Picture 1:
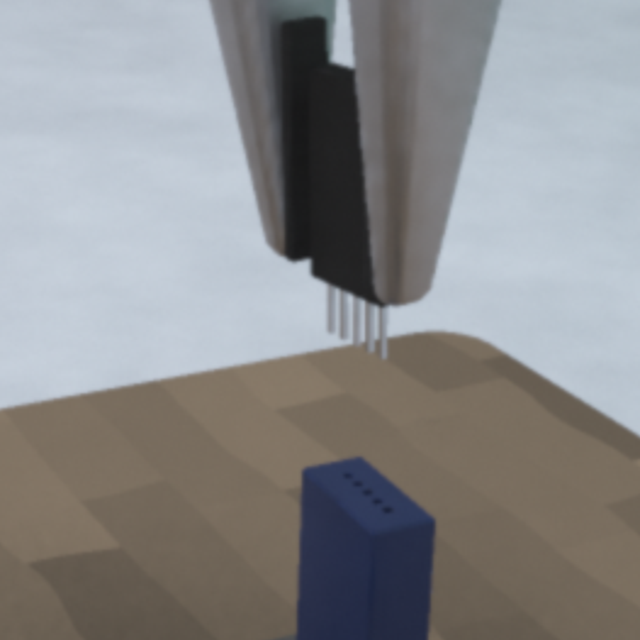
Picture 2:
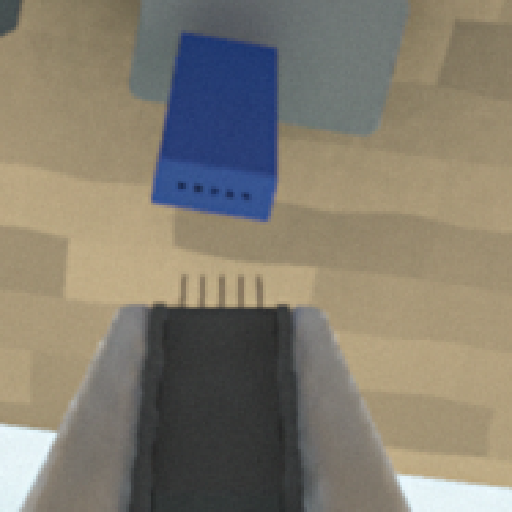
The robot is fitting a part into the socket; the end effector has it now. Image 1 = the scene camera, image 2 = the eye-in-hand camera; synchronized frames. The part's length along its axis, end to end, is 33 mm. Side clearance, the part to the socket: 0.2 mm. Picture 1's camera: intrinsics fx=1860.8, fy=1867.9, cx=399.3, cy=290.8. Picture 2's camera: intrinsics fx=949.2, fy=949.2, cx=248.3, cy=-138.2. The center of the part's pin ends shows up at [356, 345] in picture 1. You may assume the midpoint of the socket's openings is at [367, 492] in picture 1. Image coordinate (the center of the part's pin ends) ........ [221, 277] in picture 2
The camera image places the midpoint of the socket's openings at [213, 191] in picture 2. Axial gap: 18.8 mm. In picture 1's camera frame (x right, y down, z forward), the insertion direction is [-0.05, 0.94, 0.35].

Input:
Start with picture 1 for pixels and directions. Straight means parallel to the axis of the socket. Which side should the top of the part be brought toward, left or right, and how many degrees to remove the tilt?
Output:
Right, 3°

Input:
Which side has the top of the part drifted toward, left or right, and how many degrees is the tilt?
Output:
Left, 3°

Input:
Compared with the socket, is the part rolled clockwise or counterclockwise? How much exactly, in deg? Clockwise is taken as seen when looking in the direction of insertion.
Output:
counterclockwise, 9°

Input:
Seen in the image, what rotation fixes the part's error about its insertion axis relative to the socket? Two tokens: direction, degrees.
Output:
clockwise 9

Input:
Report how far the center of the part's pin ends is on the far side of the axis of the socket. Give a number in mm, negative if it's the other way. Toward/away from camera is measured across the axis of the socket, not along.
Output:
1.2
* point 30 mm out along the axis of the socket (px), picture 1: [378, 260]
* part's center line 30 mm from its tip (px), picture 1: [356, 98]
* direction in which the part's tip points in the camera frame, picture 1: [0.00, 0.94, 0.34]
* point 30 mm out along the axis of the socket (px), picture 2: [199, 348]
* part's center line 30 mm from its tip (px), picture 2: [217, 480]
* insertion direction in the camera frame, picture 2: [0.02, -0.33, 0.94]
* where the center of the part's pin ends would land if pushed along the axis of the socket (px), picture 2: [228, 187]
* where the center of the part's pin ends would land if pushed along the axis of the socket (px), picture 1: [350, 486]
